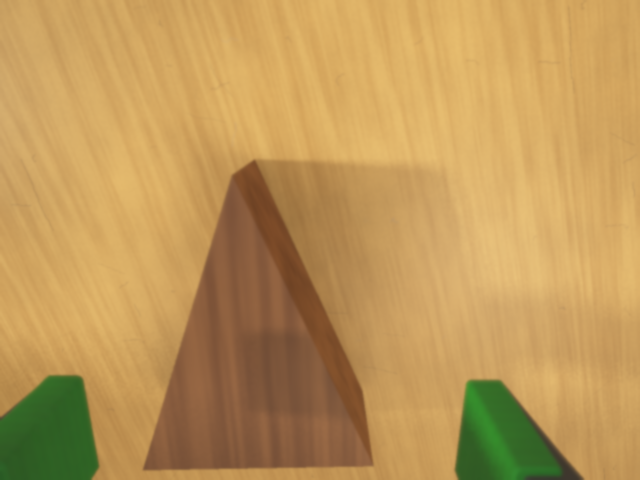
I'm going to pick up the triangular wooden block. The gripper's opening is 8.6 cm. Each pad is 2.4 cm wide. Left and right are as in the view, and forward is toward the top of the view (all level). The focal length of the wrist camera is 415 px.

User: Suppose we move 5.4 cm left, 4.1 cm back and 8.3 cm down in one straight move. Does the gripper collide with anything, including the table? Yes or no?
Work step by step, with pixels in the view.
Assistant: Path of the gripper's tip: (276, 425) to (179, 367)
Height above the table: 6.1 cm to -2.2 cm
After 4.0 cm, a finger hits the triangular wooden block at (361, 444).
Answer: Yes
